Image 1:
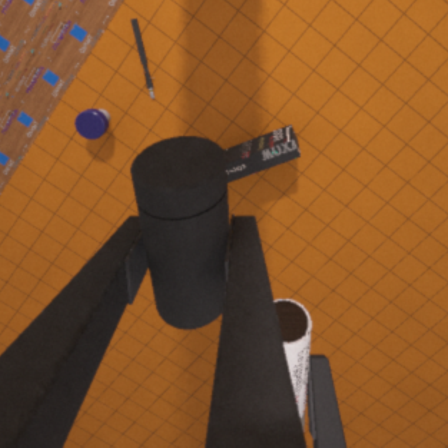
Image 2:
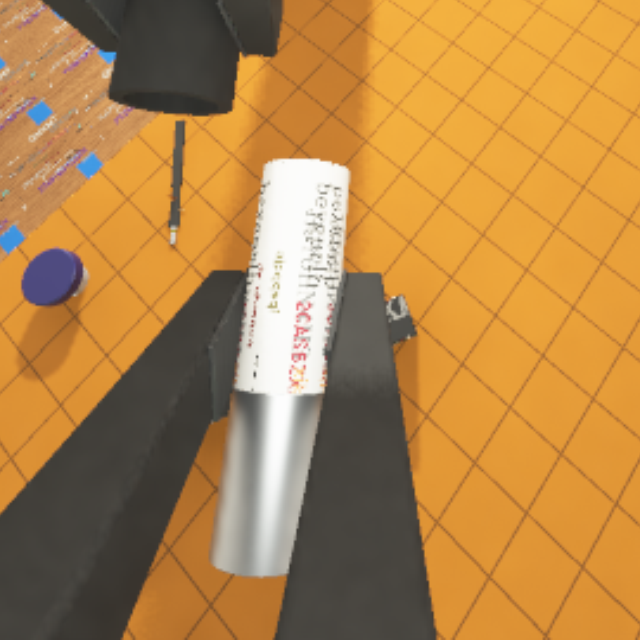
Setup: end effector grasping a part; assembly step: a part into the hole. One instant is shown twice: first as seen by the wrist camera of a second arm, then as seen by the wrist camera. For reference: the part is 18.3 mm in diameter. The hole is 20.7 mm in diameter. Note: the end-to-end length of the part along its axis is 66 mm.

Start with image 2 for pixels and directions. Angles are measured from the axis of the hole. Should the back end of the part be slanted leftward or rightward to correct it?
It should be slanted rightward.
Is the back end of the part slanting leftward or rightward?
It slants leftward.
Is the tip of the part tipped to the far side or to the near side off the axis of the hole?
Far side
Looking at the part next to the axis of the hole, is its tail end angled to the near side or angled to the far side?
Near side
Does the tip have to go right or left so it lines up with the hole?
Left
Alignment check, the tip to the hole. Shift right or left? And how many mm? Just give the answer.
Left, 30.4 mm
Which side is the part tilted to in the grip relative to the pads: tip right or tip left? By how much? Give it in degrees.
Right, 1.6°
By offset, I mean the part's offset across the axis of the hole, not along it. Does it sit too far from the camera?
No.
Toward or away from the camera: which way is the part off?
Toward the camera
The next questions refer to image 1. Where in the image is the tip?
[285, 319]
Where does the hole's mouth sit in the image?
[194, 290]
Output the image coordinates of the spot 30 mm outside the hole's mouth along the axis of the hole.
[200, 342]
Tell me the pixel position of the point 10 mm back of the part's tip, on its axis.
[284, 340]
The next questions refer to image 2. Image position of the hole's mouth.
[172, 103]
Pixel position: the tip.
[307, 168]
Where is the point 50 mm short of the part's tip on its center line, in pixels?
[276, 447]
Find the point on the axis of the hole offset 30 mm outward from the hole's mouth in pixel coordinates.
[149, 243]
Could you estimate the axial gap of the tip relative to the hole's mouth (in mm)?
13.6 mm
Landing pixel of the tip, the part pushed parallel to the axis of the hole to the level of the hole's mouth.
[312, 106]
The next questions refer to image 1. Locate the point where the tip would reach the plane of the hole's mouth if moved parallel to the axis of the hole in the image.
[287, 294]
